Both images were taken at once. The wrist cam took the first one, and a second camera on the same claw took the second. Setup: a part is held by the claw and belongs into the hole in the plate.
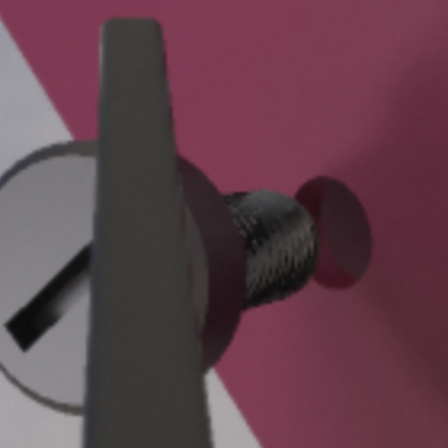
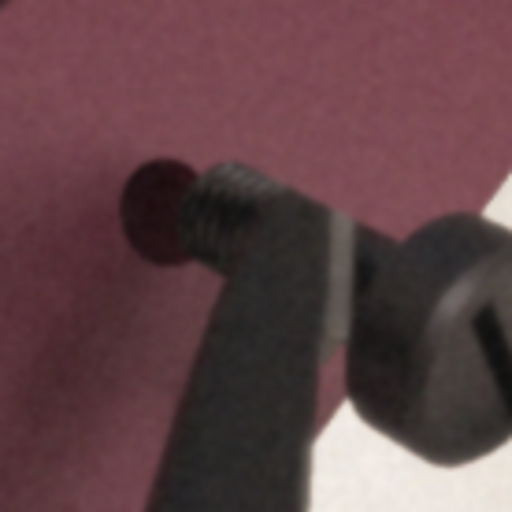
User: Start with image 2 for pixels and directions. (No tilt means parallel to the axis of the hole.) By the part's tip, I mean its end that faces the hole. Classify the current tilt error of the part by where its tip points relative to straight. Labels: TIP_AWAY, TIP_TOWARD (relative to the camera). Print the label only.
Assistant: TIP_TOWARD
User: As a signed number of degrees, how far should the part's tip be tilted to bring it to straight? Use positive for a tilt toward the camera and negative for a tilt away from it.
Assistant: -6°
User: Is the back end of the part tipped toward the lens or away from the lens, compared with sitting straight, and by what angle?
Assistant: Away from the lens, 6°
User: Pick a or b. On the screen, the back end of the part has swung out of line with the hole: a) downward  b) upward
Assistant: a
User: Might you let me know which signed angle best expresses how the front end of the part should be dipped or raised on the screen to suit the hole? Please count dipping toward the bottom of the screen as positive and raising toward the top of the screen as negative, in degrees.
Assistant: +25°
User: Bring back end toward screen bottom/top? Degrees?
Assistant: Toward screen top, 25°
